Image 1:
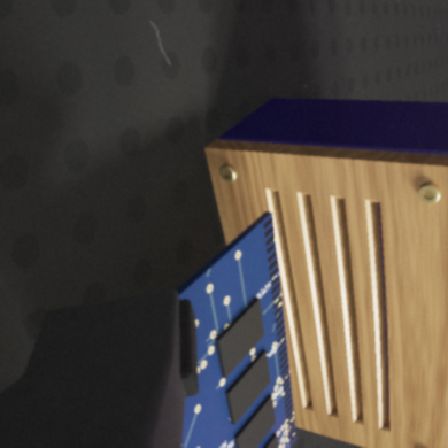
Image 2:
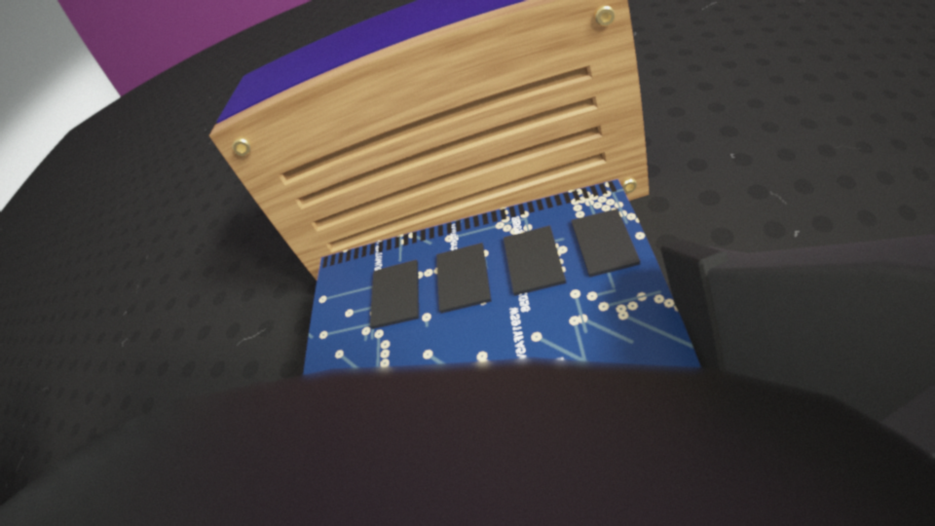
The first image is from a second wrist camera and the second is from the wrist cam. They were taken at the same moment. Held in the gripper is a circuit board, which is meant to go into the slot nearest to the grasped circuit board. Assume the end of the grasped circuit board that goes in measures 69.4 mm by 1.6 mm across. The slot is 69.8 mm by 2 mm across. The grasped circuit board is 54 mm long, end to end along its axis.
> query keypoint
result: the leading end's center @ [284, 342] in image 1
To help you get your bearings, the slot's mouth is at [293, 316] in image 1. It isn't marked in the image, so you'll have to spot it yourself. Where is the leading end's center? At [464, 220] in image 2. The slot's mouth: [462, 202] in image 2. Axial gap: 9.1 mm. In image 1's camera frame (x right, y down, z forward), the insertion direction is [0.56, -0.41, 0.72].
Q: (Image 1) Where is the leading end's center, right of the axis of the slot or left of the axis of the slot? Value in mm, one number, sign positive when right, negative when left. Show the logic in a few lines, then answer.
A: Leading end at [284, 342], slot at [293, 316]
Gap along the axis ≈ 9.1 mm
Pushed straight in, it lands at [302, 318]
Its miss has a component of 8.0 px right
Scale that way ≈ 4.06 px/mm
Offset = 8.0 / 4.06 = 2.0 mm
Final answer: +2.0

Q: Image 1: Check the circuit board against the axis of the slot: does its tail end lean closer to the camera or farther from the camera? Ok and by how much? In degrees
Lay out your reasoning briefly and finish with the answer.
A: If it were straight, the circuit board would be seen about 53° from end-on
It's seen about 50° from end-on
Its tail end leans 53 - 50 = 3° closer to the camera, so its leading end points farther from the camera
Final answer: closer, 3 degrees

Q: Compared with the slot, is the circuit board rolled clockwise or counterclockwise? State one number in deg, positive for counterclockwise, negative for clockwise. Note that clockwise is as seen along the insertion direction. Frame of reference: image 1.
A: -1

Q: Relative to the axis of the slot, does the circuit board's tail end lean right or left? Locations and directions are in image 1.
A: left

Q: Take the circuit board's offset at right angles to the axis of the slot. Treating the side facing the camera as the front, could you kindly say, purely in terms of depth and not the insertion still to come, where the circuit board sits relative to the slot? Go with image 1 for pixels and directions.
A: In front of it
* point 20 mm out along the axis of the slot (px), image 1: [251, 370]
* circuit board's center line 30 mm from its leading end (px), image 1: [210, 428]
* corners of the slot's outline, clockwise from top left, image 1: [269, 195], [277, 196], [311, 406], [304, 404]
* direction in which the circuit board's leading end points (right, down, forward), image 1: [0.57, -0.35, 0.74]
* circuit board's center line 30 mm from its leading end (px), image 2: [476, 332]
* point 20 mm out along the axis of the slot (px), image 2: [474, 262]
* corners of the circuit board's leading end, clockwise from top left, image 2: [326, 255], [611, 179], [612, 185], [329, 259]
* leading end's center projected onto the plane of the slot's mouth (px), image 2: [459, 195]

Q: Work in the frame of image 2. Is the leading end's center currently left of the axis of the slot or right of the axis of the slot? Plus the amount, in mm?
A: left, 0.4 mm
